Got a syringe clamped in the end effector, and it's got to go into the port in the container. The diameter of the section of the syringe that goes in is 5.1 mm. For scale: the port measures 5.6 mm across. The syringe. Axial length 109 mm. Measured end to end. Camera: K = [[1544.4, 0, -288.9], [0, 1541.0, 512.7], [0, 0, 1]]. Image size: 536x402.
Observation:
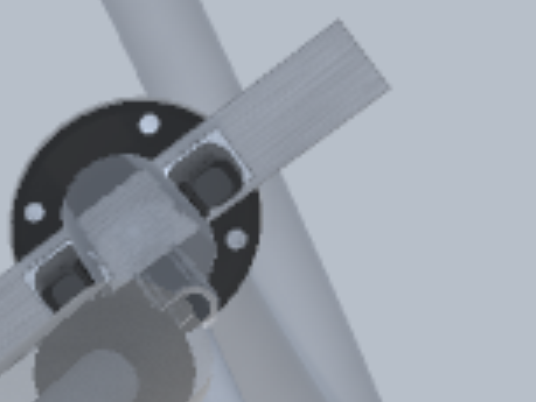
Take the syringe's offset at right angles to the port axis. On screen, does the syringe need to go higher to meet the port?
No

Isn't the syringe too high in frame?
Yes

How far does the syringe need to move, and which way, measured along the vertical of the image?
1 mm toward the bottom

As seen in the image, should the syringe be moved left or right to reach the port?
Right

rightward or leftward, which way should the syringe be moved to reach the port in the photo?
rightward

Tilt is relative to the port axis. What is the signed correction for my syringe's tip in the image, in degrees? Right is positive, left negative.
-33°

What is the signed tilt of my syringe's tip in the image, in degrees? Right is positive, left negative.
33°
